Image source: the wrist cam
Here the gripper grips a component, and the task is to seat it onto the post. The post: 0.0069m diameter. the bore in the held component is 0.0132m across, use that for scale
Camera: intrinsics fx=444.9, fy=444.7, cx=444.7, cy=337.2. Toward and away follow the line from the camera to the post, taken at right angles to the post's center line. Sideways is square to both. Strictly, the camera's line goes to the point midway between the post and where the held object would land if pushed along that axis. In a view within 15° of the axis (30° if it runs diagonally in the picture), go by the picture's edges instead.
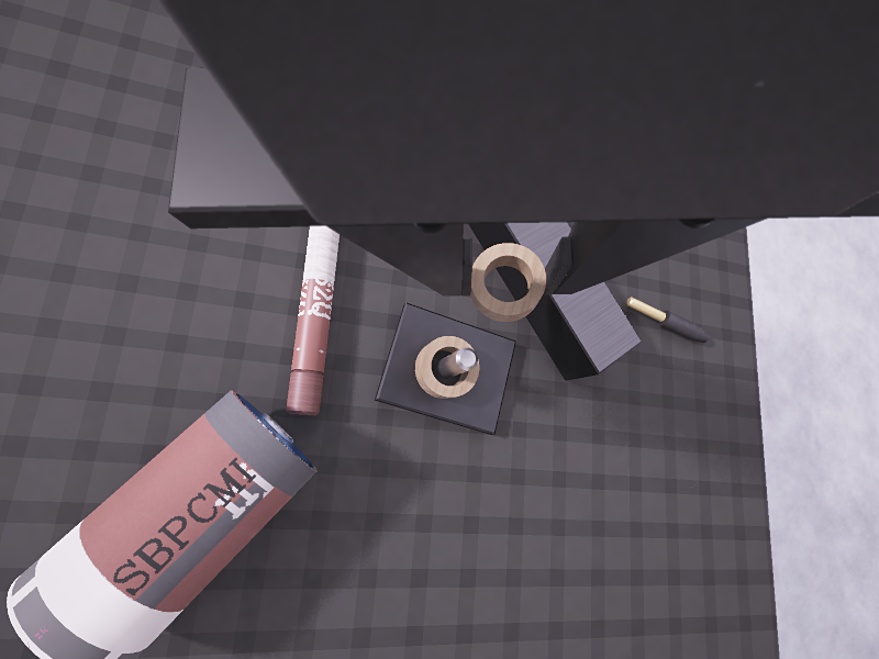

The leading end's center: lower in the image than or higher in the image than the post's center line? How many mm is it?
12.1 mm higher
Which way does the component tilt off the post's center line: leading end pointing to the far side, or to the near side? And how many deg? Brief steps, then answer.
Leading end at (505, 287)
10 mm back along its center line: (508, 276)
If it were straight, that would be at (520, 276)
The difference has a component of 8.7 px to the near side
At about 3.26 px/mm, that's 8.7 / 3.26 = 2.7 mm
Its tail end leans asin(2.7 / 10) = 16° that way, so its leading end points to the far side
Final answer: 16 degrees to the far side
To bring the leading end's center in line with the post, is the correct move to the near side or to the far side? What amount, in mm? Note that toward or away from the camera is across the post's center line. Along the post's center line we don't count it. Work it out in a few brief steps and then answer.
Leading end at (505, 287), post at (468, 358)
Gap along the axis ≈ 8.8 mm
Pushed straight on, it lands at (493, 296)
Its miss has a component of 53.9 px to the far side
Scale that way ≈ 3.04 px/mm
Offset = 53.9 / 3.04 = 17.7 mm
Final answer: 17.7 mm to the near side
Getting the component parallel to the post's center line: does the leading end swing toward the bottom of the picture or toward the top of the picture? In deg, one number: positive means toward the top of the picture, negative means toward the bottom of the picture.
9
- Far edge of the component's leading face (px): (534, 268)
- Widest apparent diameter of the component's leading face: 71 px
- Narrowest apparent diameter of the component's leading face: 67 px
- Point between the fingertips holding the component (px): (506, 283)
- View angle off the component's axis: 18 degrees
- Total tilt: 18 degrees
